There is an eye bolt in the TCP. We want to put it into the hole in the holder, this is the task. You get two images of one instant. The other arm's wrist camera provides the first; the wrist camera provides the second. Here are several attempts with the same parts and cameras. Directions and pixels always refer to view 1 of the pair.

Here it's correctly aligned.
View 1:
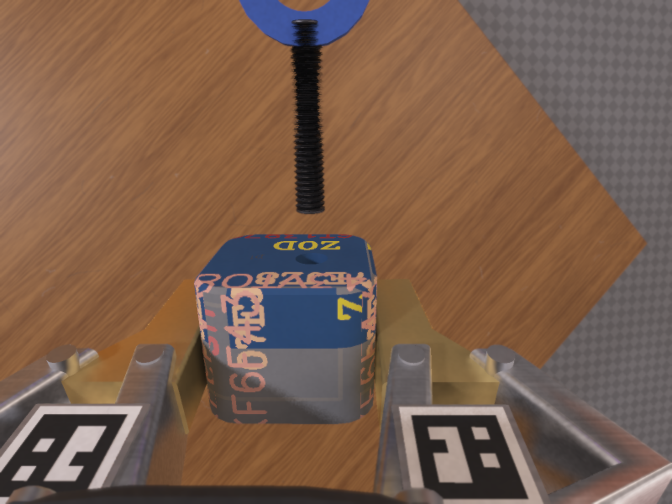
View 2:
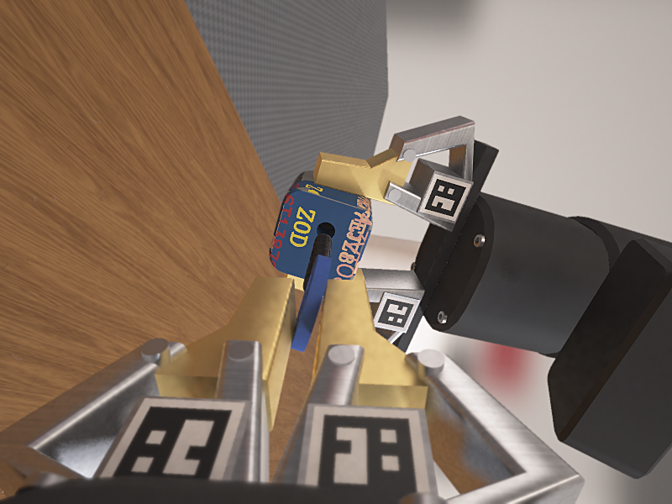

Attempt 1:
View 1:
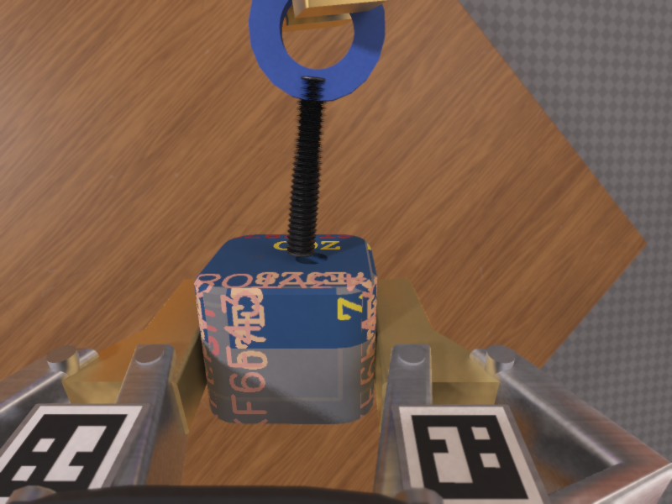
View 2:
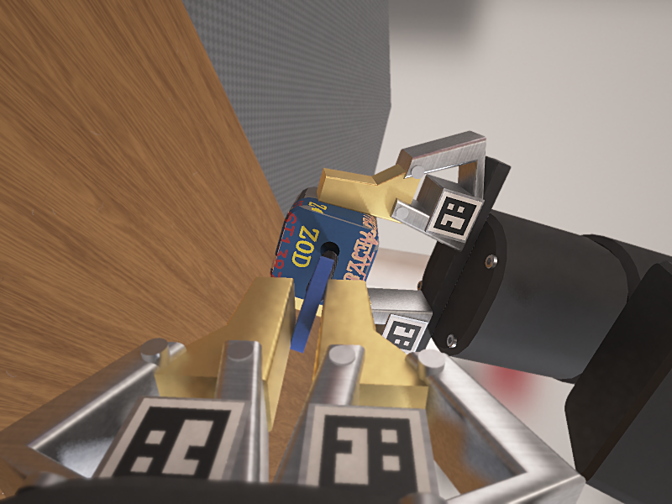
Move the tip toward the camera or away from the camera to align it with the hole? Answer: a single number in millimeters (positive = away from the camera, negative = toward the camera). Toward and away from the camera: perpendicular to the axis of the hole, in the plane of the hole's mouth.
1
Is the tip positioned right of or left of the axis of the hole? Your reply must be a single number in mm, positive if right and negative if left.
-2
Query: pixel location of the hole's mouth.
(311, 258)
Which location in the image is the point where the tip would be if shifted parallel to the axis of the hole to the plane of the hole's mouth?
(300, 259)
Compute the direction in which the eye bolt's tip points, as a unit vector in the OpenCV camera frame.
[-0.10, 0.96, 0.27]
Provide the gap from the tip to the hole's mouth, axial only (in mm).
1
